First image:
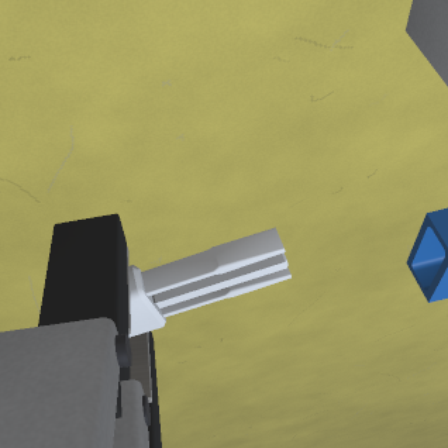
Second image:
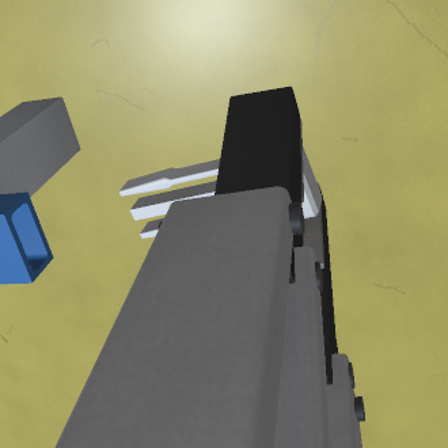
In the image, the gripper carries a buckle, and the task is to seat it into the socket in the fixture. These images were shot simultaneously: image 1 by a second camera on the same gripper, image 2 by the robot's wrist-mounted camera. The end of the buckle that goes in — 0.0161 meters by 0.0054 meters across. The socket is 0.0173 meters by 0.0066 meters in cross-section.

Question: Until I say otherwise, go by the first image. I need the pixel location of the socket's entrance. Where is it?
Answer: [427, 260]
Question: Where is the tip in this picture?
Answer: [283, 253]
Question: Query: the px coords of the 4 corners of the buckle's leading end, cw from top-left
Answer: [275, 226], [284, 249], [292, 278], [283, 257]
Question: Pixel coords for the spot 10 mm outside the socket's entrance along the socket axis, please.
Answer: [377, 272]
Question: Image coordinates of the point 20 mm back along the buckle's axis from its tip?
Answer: [194, 282]
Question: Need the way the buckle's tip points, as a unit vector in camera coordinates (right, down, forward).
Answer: [0.92, -0.34, -0.20]
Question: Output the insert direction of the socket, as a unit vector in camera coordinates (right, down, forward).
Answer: [0.96, -0.26, -0.09]
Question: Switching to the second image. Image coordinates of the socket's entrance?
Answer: [30, 237]
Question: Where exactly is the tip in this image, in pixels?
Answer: [135, 209]
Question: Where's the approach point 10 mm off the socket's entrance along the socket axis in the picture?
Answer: [63, 235]
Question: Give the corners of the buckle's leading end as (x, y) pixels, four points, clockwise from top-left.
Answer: [128, 179], [150, 226], [142, 239], [118, 191]
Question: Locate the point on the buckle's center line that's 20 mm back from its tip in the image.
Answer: [203, 194]
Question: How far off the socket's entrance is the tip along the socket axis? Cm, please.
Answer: 2.57 cm
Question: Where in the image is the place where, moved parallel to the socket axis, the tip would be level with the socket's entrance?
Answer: [50, 215]
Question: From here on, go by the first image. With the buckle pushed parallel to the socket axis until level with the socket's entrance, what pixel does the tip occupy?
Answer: [405, 222]
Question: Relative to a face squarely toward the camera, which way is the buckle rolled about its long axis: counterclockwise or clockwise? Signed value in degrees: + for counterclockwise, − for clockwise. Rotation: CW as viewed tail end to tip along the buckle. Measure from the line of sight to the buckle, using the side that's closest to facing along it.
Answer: +26
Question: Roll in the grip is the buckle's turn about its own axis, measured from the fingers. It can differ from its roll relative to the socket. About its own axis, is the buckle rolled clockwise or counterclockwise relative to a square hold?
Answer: clockwise
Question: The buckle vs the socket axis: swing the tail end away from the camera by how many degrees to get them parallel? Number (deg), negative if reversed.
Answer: -7
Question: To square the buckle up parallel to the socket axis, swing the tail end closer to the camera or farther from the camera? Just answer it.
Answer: closer
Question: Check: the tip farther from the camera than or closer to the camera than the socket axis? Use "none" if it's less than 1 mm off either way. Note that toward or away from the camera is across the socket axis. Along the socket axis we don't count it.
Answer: farther
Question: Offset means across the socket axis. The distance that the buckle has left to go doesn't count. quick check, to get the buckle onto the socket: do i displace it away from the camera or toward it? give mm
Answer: toward the camera, 4.0 mm
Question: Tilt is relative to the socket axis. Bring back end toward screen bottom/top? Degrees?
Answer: Toward screen top, 3°
